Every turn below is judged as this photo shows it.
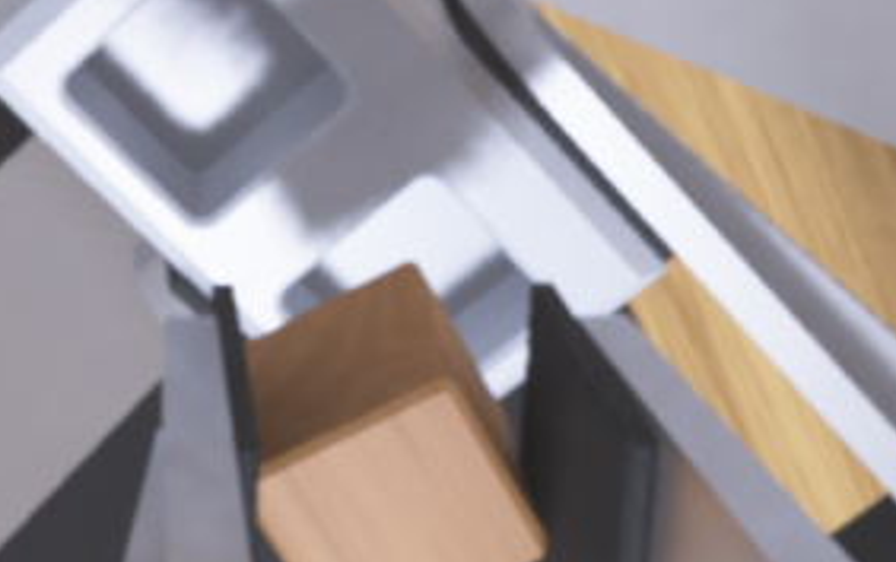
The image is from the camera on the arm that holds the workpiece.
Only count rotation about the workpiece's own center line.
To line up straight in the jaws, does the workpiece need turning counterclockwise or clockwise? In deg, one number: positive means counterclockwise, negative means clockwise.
-30
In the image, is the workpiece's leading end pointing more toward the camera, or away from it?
away
